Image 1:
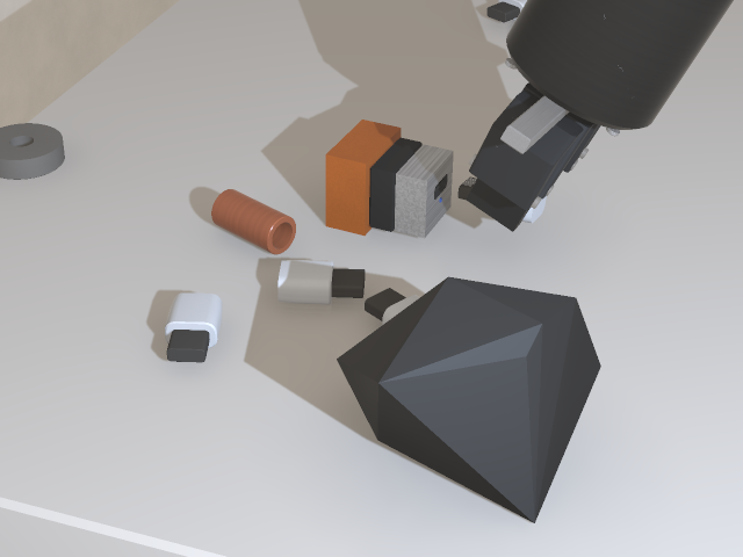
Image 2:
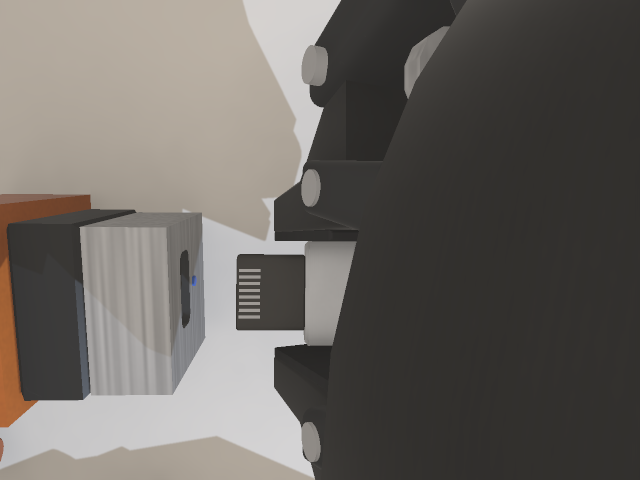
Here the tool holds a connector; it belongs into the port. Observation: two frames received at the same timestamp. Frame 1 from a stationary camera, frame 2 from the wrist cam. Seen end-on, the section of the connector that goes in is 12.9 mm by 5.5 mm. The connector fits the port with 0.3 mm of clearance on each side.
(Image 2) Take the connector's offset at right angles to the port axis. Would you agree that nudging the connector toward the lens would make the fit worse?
Yes
